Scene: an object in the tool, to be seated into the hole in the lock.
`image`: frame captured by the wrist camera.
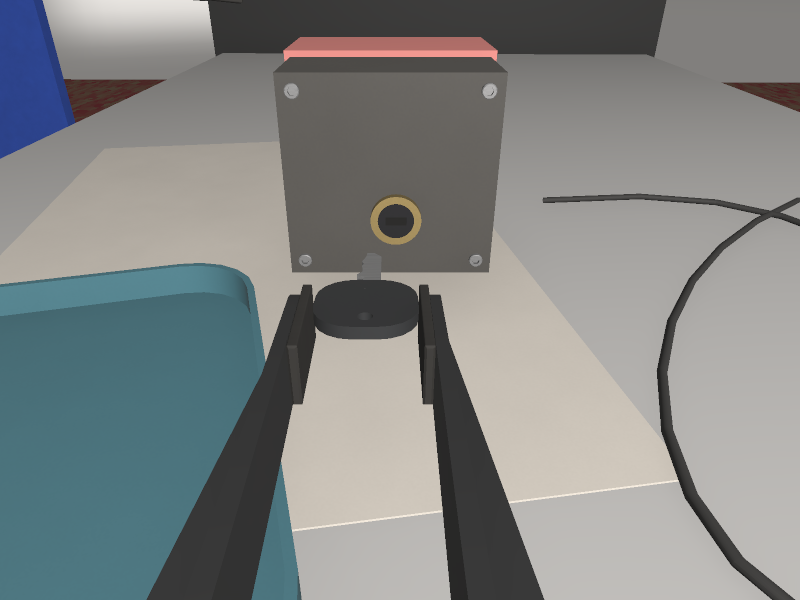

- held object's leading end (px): (370, 256)
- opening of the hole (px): (395, 221)
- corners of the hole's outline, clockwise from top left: (385, 217), (406, 217), (406, 225), (385, 225)
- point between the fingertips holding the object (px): (366, 311)
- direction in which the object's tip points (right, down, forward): [0.00, -0.46, 0.89]
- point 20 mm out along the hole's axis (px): (396, 244)
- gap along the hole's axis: 25.9 mm
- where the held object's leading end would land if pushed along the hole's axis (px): (372, 225)
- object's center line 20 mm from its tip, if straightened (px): (368, 286)
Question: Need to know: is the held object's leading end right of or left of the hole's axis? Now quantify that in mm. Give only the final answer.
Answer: left, 8.2 mm
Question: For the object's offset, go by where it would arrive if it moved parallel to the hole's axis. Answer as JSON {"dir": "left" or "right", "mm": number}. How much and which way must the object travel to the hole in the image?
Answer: {"dir": "right", "mm": 8.2}
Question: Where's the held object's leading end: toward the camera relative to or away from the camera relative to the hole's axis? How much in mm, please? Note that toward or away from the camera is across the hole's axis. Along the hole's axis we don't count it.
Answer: away, 1.6 mm
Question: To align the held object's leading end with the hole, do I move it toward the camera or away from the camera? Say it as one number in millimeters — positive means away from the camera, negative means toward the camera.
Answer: -1.6
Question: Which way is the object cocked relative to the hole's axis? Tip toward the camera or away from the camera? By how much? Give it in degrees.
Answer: away, 3 deg
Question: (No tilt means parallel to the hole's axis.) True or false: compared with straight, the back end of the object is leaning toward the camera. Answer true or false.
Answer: true
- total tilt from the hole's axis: 3 deg
